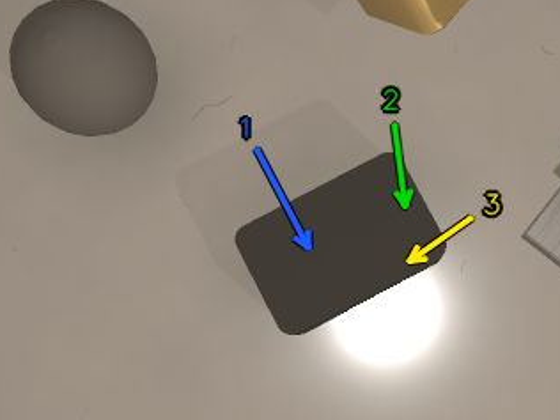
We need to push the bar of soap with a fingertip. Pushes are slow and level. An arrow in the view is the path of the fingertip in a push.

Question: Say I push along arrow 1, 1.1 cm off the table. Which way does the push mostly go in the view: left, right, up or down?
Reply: down

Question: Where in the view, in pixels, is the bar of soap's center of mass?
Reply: [343, 245]

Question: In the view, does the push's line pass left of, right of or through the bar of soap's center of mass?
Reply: Left of it

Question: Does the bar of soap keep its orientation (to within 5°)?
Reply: No
